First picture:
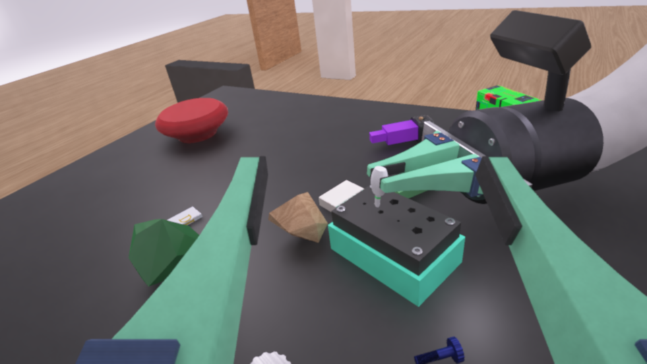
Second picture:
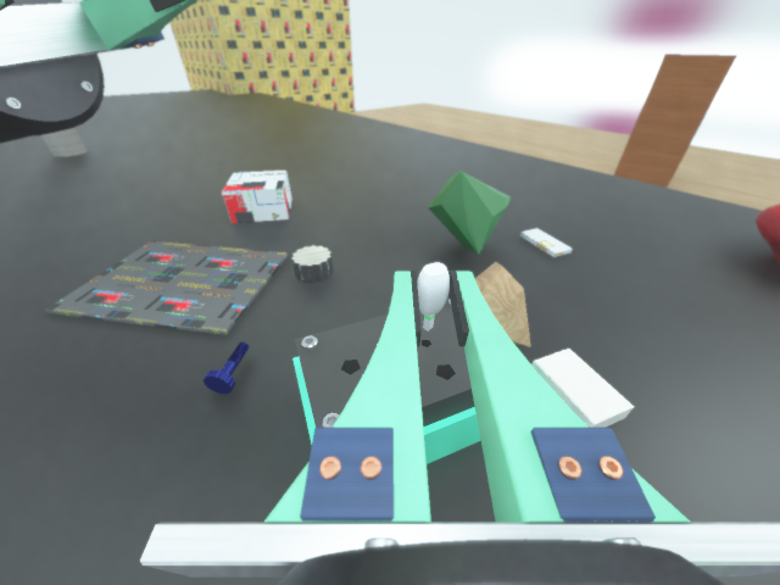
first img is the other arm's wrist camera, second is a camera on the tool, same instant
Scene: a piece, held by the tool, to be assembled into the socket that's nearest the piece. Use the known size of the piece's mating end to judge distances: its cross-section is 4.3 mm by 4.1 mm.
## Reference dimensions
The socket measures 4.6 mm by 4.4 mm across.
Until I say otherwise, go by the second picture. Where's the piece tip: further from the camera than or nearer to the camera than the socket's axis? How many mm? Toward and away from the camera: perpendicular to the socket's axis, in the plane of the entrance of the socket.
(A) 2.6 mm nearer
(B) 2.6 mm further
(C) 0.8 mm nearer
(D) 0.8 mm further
B

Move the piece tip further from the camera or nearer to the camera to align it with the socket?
nearer

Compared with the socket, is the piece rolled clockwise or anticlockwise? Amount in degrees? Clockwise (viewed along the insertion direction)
Can't tell exactly from this view: probably between 6 deg clockwise and 33 deg anticlockwise. A closer look or another angle would help.

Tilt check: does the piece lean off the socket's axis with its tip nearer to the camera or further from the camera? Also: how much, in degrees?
further, 6 deg

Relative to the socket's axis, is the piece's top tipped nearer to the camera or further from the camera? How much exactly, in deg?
nearer, 6 deg
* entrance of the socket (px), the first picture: (380, 211)
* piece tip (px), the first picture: (377, 206)
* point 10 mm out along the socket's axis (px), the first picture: (380, 201)
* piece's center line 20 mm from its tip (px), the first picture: (379, 184)
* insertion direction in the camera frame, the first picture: [0.11, 0.83, 0.55]
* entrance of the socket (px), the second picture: (426, 343)
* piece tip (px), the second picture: (427, 328)
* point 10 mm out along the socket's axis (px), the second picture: (427, 326)
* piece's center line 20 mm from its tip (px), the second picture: (431, 295)
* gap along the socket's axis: 5.9 mm
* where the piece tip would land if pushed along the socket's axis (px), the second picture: (426, 338)
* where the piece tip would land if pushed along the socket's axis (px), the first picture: (377, 212)

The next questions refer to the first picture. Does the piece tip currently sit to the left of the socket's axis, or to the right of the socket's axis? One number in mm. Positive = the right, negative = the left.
-2.5
